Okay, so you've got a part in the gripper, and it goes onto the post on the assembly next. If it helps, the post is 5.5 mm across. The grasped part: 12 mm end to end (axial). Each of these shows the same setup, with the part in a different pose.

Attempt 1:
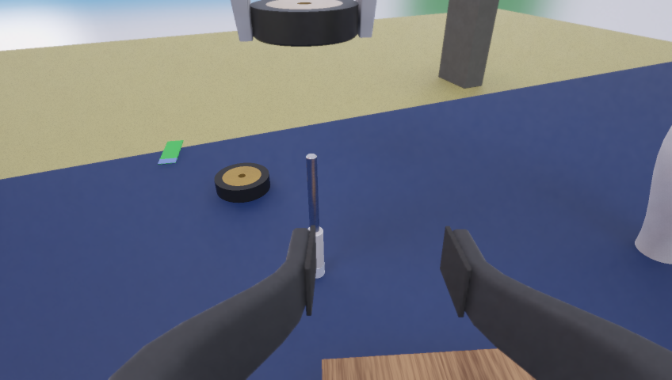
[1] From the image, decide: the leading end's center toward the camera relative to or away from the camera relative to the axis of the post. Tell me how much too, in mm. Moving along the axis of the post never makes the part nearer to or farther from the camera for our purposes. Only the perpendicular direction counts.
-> 0.0 mm

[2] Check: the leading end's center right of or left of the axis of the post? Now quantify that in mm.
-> 0.0 mm

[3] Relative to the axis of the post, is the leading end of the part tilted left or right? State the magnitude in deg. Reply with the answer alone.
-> 0 degrees
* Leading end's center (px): (305, 35)

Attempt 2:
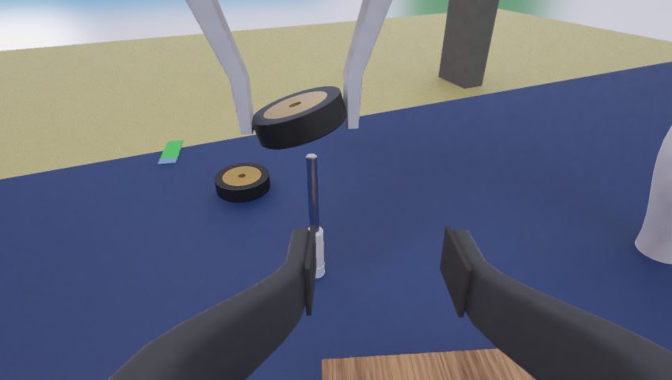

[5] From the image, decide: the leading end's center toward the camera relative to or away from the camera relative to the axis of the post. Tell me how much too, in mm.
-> Toward, 1.7 mm

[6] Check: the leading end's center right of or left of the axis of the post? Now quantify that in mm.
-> Left, 3.0 mm

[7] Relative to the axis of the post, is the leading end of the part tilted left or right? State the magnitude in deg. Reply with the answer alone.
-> Right, 16 degrees
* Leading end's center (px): (303, 128)

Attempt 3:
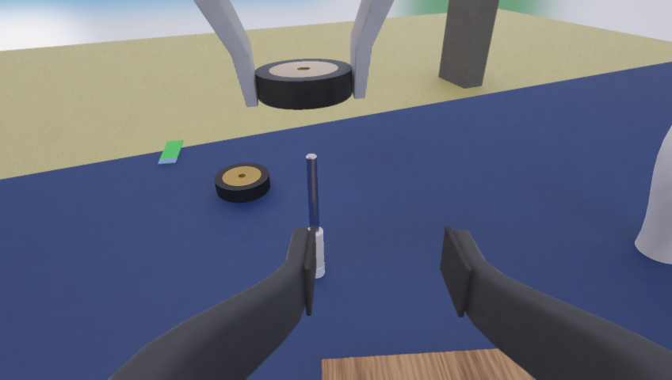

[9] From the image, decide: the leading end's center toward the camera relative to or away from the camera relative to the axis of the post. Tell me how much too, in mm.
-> Away, 2.7 mm

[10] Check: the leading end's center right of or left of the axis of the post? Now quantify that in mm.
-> Left, 1.4 mm

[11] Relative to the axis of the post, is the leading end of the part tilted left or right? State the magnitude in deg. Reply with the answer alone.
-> Right, 1 degree
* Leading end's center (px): (305, 95)

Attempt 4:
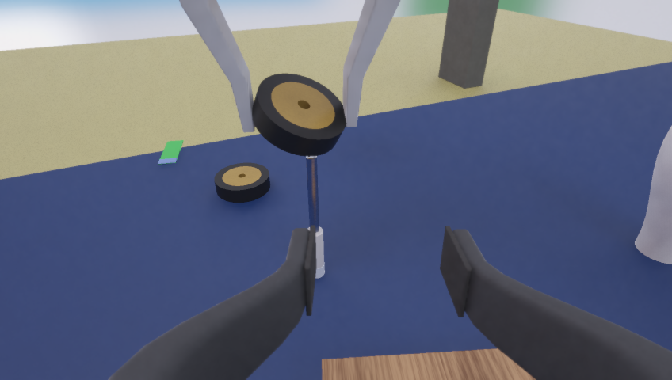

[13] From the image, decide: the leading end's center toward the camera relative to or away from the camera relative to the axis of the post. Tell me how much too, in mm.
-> Away, 3.7 mm

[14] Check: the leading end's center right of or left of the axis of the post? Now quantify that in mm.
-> Left, 6.7 mm

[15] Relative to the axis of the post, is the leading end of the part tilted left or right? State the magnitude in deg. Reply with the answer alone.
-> Left, 21 degrees
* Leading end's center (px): (295, 123)

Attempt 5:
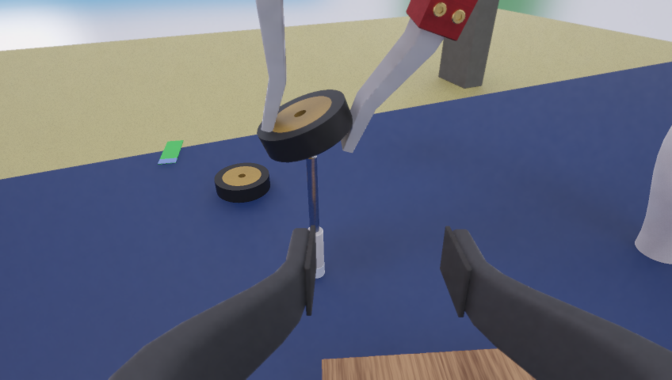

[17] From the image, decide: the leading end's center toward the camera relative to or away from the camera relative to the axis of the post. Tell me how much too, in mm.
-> Toward, 3.9 mm

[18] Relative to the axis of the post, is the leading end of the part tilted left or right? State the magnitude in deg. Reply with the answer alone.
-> Right, 20 degrees
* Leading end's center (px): (310, 135)
